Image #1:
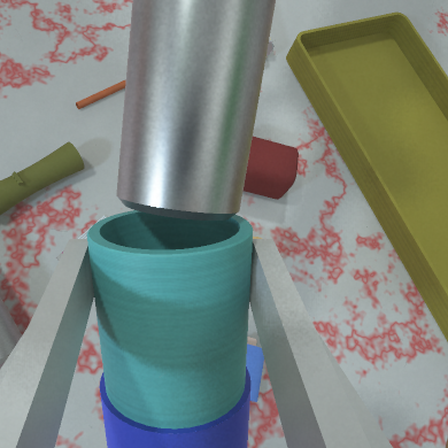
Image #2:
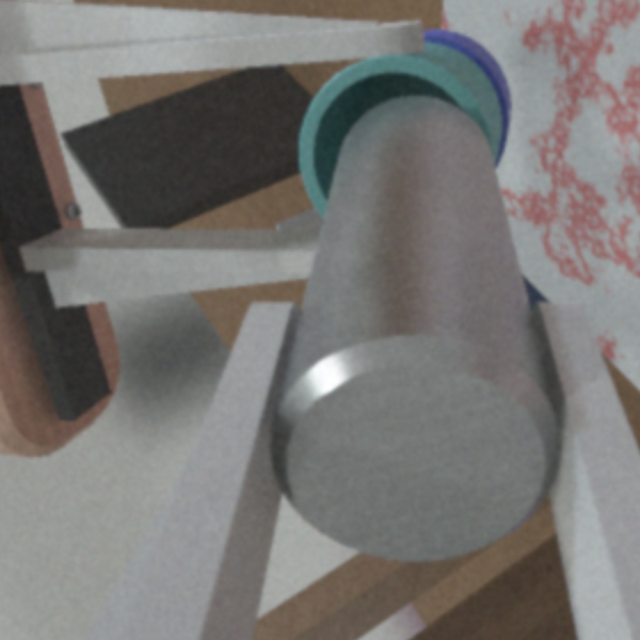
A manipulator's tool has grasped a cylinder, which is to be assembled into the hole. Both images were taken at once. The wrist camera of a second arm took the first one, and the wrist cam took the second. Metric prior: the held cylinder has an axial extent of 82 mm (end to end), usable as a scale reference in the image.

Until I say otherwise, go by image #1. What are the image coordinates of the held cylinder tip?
[177, 210]
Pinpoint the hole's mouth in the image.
[169, 226]
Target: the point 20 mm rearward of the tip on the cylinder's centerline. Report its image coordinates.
[188, 118]
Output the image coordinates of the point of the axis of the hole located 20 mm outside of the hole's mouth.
[166, 131]
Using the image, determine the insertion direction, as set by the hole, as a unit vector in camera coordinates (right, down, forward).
[0.03, 0.92, 0.40]
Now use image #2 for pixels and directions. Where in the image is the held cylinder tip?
[415, 172]
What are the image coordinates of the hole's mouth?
[394, 161]
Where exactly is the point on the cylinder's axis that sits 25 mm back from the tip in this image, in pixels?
[415, 227]
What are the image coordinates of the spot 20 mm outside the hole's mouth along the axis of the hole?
[375, 184]
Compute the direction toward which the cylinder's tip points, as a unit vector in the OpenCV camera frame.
[0.01, -0.55, 0.84]
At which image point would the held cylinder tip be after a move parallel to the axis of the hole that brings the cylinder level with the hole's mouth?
[417, 169]
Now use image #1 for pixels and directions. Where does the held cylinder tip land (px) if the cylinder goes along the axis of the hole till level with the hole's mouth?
[177, 220]
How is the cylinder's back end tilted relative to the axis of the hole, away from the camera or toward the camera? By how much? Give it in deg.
7 degrees away
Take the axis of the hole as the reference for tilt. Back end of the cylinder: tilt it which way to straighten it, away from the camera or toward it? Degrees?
Toward the camera, 7°
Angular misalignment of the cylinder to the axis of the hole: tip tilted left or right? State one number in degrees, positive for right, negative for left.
-9
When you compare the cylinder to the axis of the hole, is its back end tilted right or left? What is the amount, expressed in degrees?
9 degrees right
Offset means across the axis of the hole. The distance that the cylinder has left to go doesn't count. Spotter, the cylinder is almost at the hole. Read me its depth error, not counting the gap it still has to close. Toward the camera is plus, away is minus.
-4 mm
